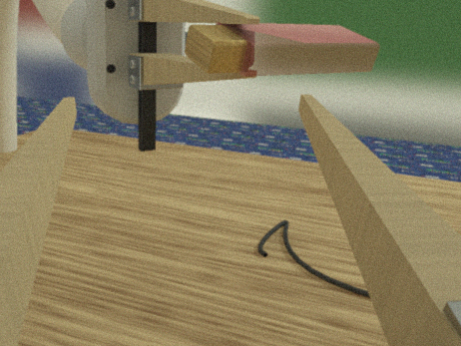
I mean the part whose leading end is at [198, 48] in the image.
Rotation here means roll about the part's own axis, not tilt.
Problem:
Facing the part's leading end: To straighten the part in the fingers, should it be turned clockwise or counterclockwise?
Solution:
Counterclockwise

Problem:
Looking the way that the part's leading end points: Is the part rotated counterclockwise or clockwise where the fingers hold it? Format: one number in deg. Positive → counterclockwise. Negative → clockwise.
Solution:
17

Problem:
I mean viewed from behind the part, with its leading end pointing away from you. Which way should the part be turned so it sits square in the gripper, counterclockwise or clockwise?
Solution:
Clockwise

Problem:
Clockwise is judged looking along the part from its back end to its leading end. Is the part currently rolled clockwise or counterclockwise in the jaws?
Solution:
Counterclockwise
